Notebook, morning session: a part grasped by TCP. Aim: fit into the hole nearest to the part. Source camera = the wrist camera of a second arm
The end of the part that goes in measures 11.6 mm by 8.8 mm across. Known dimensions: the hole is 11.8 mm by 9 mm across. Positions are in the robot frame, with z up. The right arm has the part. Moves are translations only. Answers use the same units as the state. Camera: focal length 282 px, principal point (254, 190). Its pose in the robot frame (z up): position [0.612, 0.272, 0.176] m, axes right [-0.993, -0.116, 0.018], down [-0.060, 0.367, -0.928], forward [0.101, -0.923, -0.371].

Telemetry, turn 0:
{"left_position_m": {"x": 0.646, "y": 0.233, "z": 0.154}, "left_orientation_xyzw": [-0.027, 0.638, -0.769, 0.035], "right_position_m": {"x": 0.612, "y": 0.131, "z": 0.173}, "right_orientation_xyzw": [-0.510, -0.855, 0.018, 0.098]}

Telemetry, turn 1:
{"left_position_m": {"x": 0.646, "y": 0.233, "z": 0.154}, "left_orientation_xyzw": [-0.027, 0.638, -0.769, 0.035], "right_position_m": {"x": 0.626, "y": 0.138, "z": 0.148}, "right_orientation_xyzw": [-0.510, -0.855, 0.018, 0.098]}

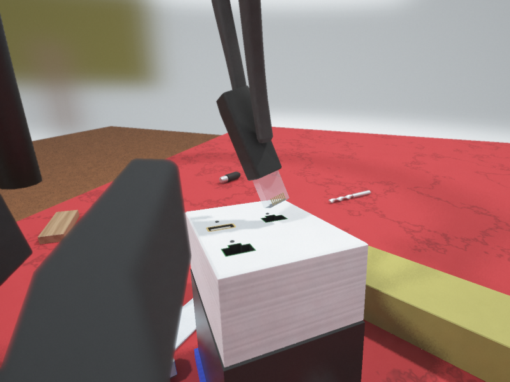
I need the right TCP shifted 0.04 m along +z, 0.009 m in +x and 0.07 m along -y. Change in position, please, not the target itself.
{"x": 0.009, "y": -0.070, "z": 0.040}
